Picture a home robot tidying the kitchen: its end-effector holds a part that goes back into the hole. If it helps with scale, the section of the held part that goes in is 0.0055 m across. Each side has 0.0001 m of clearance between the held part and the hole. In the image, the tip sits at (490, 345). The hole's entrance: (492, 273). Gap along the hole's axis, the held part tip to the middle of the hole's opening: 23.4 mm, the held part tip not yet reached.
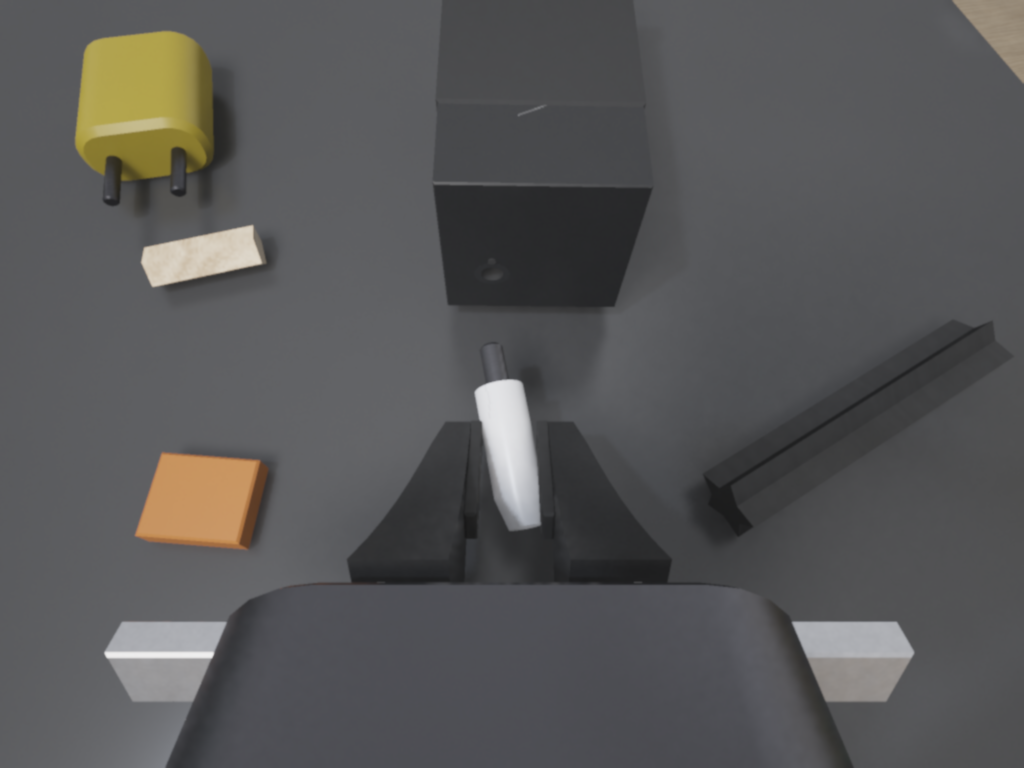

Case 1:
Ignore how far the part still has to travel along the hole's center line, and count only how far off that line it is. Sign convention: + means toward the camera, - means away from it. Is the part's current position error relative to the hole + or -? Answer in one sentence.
The error is +.

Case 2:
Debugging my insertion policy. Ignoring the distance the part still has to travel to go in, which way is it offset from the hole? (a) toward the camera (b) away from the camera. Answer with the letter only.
a

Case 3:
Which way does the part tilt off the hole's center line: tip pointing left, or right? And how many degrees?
10.9 degrees left

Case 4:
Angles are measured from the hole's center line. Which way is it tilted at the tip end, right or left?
left

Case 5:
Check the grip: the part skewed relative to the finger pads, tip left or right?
Left

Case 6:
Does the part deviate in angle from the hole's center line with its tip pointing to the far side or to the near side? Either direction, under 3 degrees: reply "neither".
Near side

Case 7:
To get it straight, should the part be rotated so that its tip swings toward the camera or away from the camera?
Away from the camera

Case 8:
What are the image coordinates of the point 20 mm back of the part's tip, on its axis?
(506, 426)

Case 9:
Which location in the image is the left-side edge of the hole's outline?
(480, 273)

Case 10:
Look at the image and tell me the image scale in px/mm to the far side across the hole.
2.2

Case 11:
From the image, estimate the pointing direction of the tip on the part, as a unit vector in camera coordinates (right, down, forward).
[-0.19, -0.93, 0.32]

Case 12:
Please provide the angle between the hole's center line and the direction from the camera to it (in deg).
55.5

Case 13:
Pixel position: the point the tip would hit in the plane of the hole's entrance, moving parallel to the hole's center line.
(491, 263)

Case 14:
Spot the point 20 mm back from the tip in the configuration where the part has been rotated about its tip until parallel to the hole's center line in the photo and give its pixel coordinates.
(489, 424)
